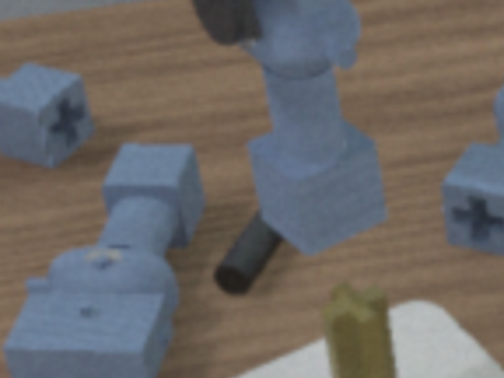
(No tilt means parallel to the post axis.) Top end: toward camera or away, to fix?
toward

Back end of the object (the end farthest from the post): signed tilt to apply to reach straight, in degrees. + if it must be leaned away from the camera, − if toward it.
-2°

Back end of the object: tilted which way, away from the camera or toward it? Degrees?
Away from the camera, 2°

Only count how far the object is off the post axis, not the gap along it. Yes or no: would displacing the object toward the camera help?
Yes

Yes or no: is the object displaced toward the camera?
No

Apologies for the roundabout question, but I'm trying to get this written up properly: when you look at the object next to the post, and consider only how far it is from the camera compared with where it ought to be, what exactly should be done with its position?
Move it closer to the camera

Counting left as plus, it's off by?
3.1 mm

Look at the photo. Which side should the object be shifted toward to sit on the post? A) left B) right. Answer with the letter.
B
